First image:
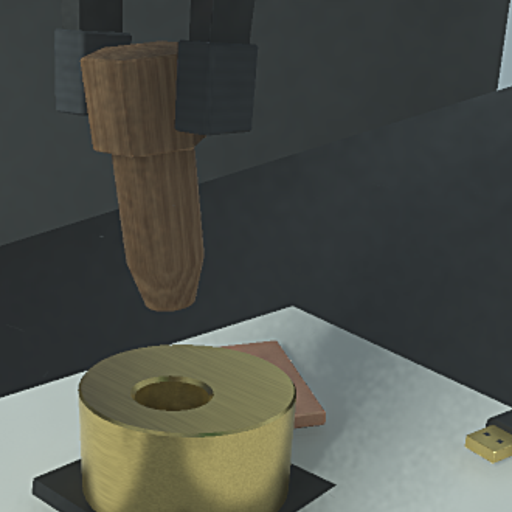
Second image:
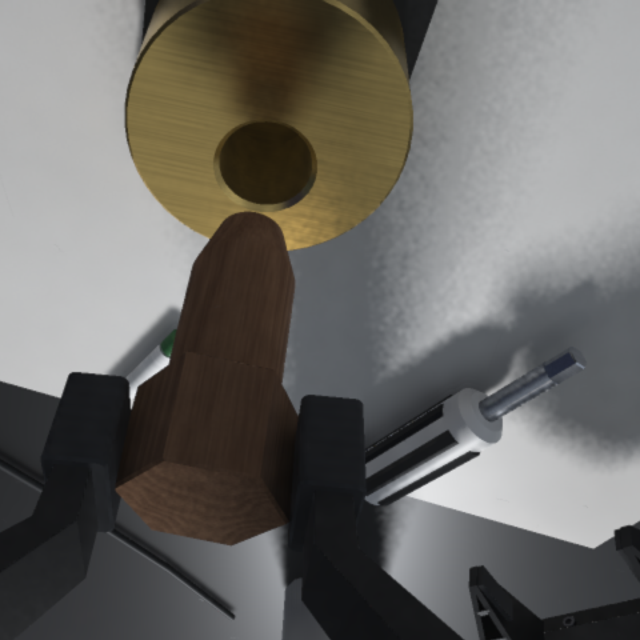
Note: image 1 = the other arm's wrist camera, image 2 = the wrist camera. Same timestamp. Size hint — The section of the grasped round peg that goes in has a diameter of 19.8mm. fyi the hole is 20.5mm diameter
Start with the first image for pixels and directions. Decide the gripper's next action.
Swing the grasped round peg's back end 7° to the right and 4° away from the viewer, pivoting on its tip. Shift the grasped round peg 0.001 m to the right and 0.001 m toward the viewer. Then slide it straight in.
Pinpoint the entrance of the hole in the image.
(172, 392)
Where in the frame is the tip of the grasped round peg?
(170, 301)
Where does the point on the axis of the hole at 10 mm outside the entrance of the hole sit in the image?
(172, 358)
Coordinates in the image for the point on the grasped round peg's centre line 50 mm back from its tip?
(147, 97)
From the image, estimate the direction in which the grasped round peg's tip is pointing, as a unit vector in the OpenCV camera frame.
[0.08, 0.84, 0.54]
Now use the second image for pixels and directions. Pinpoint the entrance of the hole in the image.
(265, 167)
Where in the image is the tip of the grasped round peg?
(251, 237)
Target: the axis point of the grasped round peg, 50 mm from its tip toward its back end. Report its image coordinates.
(210, 451)
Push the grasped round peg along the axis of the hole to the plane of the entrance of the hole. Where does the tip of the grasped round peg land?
(259, 166)
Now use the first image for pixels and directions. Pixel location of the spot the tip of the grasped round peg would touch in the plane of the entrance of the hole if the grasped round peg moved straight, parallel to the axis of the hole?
(169, 391)
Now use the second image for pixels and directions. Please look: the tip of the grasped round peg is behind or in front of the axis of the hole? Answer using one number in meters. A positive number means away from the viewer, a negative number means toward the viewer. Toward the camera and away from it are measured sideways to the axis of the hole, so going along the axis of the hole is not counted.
0.000
